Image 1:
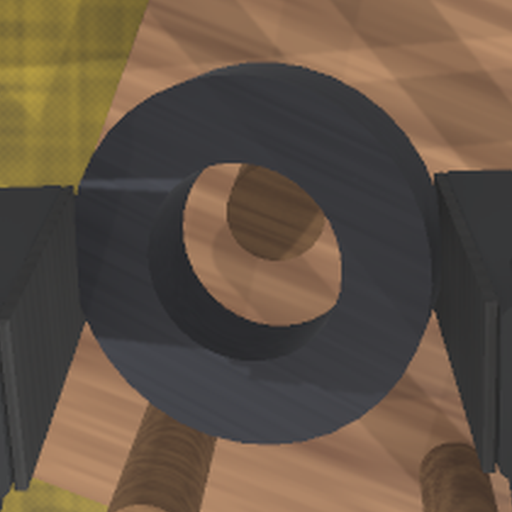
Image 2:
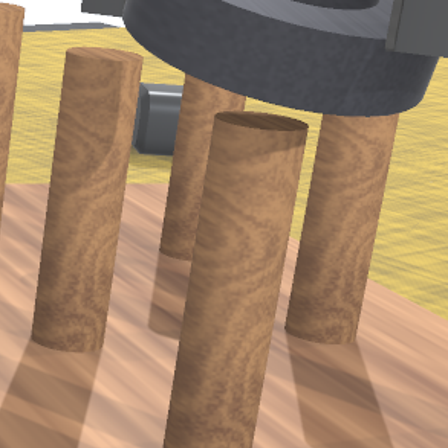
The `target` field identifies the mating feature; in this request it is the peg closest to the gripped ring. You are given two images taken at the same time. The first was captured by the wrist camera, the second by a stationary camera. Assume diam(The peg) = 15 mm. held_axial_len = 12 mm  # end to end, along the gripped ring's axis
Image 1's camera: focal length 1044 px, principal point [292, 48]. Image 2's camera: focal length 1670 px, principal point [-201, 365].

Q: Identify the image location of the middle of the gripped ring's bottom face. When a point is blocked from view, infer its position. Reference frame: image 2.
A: [270, 52]
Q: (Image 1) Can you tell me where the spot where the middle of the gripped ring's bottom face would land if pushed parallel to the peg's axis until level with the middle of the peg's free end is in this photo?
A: [275, 210]
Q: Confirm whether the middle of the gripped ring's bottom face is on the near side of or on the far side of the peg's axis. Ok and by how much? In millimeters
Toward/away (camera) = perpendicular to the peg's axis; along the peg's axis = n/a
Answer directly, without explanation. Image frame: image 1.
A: 0 mm
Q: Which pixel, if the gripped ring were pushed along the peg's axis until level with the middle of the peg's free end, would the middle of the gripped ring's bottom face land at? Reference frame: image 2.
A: [259, 120]
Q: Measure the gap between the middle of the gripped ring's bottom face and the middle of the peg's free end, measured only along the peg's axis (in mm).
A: 11
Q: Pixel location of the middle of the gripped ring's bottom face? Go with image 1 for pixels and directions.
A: [270, 235]
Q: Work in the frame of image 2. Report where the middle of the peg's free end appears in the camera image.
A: [261, 120]
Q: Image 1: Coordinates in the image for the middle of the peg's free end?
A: [275, 213]
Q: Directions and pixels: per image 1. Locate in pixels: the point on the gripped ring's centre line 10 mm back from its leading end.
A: [248, 257]
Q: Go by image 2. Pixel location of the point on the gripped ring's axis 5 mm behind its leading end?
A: [281, 22]
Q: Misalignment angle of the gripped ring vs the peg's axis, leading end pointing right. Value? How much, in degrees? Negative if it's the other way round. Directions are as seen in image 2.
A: -9
